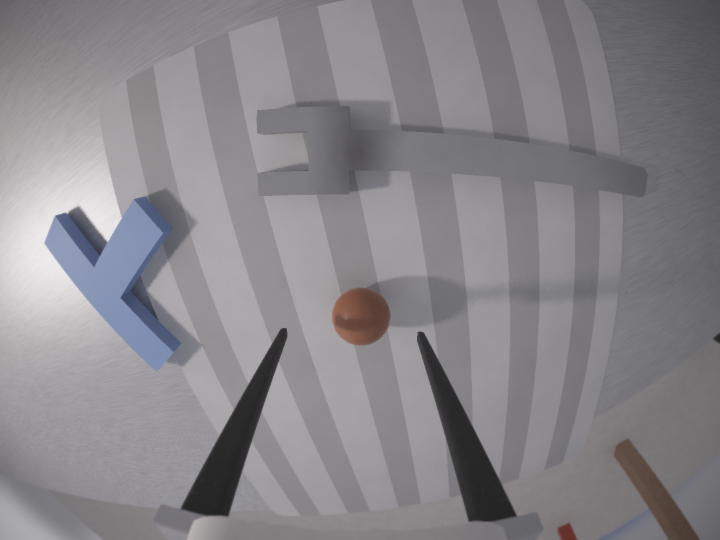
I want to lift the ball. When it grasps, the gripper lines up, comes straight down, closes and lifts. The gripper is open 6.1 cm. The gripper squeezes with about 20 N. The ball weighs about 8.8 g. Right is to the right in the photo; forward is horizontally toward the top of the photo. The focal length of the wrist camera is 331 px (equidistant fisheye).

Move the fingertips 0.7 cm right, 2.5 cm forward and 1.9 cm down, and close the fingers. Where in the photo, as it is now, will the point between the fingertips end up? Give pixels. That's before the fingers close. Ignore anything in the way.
[366, 270]

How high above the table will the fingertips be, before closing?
1.6 cm

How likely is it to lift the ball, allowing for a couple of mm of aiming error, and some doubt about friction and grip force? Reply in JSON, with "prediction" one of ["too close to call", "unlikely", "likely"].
{"prediction": "unlikely"}
